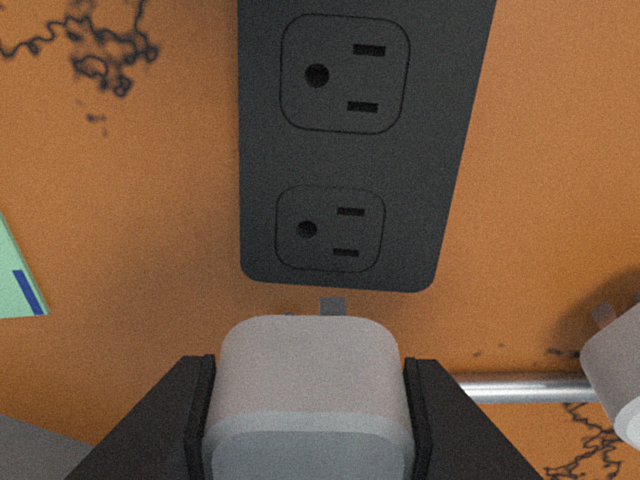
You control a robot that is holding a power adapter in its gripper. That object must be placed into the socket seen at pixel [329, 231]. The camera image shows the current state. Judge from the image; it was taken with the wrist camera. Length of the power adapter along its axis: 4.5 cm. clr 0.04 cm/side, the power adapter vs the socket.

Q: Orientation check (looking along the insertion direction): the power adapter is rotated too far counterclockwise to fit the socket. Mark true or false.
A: True
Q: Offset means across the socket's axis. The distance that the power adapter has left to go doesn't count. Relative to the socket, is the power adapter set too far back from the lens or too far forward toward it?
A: Too far back from the lens, 14 mm.
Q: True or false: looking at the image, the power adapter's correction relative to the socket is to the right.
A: True
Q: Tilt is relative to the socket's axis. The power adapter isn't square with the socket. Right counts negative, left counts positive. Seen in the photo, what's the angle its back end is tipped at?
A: -2°
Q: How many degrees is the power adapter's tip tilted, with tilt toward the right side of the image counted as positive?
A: -2°
